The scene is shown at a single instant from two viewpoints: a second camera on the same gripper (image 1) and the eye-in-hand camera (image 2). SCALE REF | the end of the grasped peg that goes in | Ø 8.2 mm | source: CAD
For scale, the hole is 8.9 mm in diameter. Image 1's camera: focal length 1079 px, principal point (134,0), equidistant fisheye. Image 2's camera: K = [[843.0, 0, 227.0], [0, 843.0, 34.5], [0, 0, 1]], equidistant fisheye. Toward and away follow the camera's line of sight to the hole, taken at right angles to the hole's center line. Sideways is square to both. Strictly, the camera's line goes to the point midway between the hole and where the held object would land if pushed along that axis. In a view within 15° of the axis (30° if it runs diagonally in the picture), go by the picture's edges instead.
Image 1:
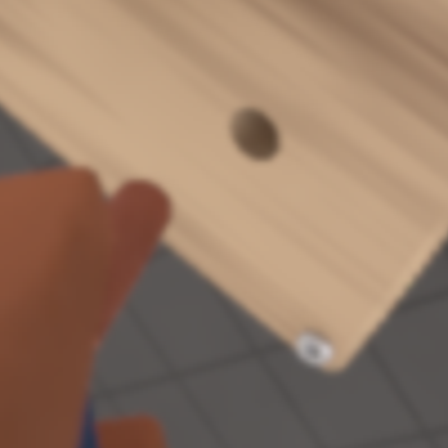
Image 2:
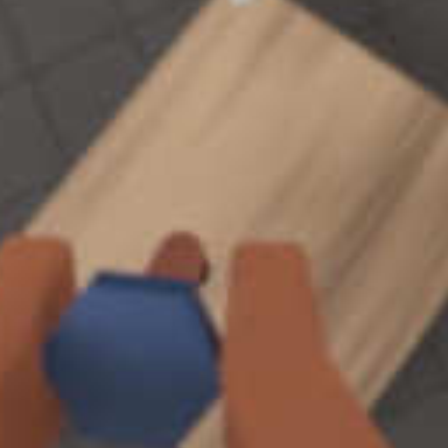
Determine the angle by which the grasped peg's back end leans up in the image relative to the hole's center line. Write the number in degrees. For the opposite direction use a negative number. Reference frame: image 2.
-21.0

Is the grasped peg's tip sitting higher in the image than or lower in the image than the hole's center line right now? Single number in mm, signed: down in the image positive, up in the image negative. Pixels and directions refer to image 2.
-1.0

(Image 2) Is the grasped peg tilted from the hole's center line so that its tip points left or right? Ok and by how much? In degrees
1.0° left
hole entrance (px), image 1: (254,134)
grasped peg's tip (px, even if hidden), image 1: (145,202)
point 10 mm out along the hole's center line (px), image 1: (216,165)
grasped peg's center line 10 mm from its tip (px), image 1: (121,240)
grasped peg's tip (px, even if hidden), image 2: (182,251)
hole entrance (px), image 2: (188,269)
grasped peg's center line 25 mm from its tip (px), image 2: (163,296)
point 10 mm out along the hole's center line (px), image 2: (182,264)
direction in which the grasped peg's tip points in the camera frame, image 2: [0.06, -0.01, 1.00]
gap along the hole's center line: 24.3 mm
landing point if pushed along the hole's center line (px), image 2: (198,264)
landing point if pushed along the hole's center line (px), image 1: (246,122)
